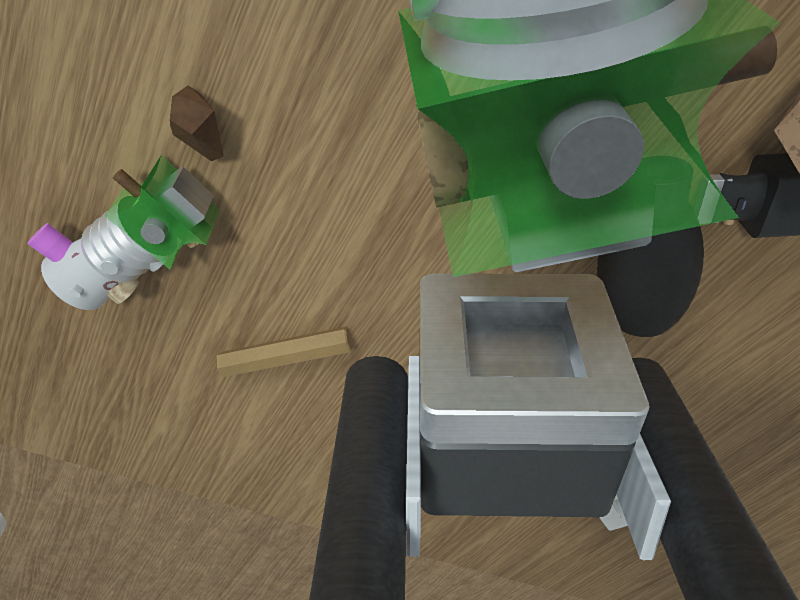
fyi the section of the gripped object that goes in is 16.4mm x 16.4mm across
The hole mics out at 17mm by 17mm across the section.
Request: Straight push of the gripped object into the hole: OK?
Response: Not yet. Swing the gripped object's rear end 9.8 degrees right and 7.3 degrees away from the camera, pivoting on its tip. Twist it 4.8 degrees clockwise, as seen from its rear end. Shift the gripped object 3.0 mm left and 1.5 mm away from the camera. Then guide it straight in.
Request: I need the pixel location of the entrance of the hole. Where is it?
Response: (521, 333)
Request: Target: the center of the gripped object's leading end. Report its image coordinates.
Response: (563, 220)
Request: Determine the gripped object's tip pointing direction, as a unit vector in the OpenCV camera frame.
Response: [0.21, 0.70, 0.68]
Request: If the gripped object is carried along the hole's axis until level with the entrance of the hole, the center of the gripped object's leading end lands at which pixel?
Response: (540, 343)
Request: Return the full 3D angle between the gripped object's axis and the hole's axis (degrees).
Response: 12.2 degrees
